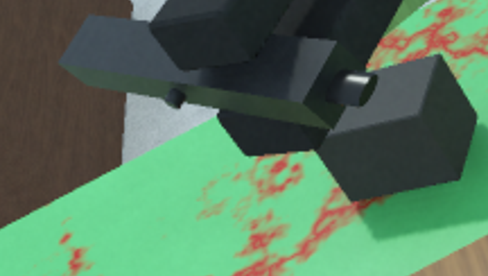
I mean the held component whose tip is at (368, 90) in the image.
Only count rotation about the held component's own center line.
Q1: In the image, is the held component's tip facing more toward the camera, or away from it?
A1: Toward
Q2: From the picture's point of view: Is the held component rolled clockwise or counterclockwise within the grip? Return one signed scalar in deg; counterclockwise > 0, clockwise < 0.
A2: 13.1
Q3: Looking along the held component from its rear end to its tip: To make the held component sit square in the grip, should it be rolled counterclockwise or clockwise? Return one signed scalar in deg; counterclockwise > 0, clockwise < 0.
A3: 13.1
